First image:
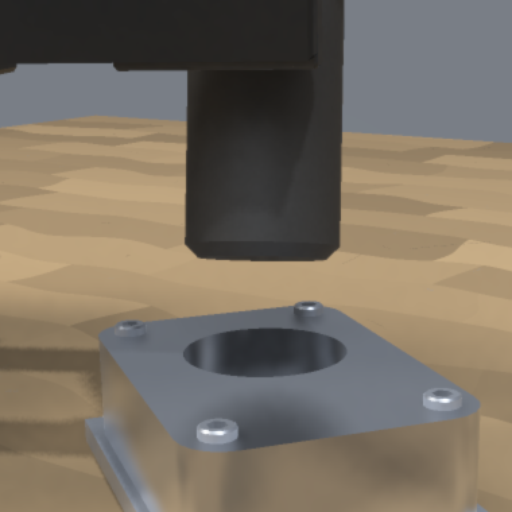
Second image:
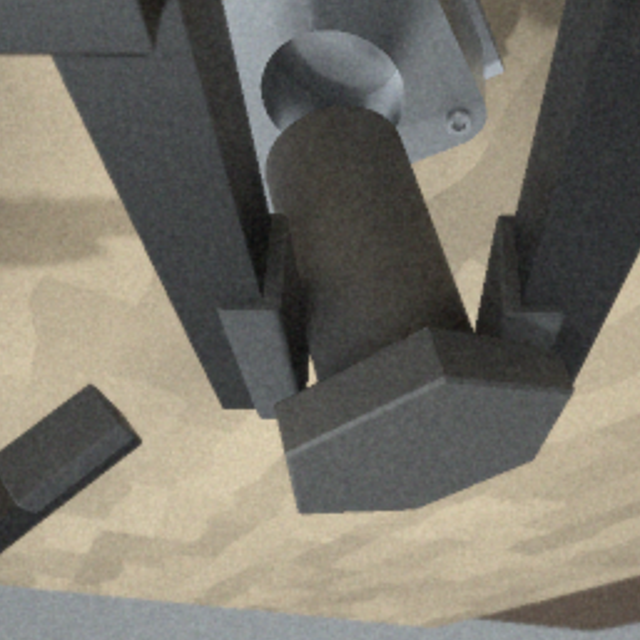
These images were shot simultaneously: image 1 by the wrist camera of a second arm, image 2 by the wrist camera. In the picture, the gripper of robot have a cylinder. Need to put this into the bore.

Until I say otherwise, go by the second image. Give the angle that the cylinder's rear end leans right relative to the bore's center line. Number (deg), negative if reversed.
+15.1
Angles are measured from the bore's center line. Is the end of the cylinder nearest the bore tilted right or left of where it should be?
left
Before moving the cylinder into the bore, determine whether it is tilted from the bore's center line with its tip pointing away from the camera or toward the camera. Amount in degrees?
2.1° away
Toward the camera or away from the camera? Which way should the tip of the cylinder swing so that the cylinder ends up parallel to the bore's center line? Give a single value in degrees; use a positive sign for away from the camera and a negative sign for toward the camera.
-2.1
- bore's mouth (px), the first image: [265, 351]
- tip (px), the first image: [262, 258]
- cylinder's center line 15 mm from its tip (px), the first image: [263, 160]
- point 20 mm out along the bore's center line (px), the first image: [262, 224]
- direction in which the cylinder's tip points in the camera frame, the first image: [-0.02, 1.00, 0.01]
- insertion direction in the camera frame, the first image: [0.02, 0.96, 0.28]
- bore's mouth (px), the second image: [333, 98]
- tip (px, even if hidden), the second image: [332, 158]
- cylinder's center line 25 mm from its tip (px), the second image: [369, 274]
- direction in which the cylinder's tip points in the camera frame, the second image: [-0.26, -0.88, 0.40]
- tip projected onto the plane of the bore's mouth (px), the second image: [336, 97]
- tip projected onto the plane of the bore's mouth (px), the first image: [263, 350]
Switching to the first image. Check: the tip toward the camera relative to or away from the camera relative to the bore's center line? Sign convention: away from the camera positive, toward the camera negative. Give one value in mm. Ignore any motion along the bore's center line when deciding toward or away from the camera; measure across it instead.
+0.5
